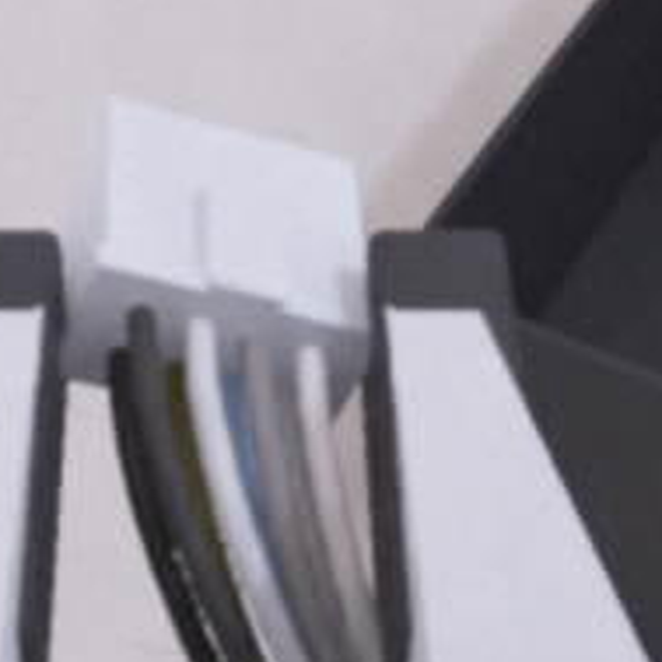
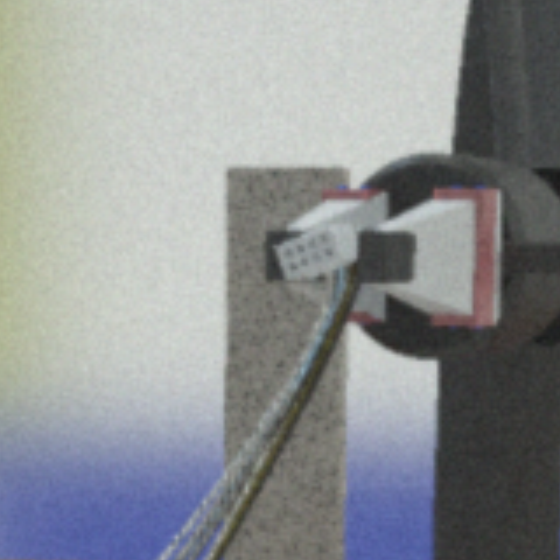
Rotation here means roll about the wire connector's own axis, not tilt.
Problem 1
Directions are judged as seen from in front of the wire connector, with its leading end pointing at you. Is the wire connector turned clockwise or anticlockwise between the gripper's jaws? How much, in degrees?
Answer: 21° anticlockwise
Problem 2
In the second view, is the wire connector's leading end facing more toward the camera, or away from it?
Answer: Toward
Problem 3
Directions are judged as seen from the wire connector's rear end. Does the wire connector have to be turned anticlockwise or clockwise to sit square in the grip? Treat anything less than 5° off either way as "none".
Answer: Anticlockwise
